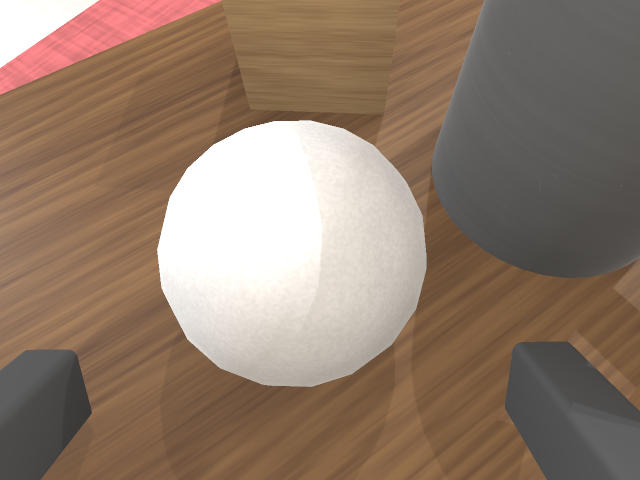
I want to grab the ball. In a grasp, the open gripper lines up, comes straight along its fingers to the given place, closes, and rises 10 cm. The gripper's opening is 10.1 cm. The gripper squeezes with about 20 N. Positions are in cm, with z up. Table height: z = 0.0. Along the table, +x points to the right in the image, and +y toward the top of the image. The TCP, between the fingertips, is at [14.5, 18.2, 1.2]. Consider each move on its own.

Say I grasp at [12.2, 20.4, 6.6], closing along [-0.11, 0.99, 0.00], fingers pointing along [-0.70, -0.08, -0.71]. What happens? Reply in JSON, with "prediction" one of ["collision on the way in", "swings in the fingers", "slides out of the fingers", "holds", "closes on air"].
{"prediction": "closes on air"}

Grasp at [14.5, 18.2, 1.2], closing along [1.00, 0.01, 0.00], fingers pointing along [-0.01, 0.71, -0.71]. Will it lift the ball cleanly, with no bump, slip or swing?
No
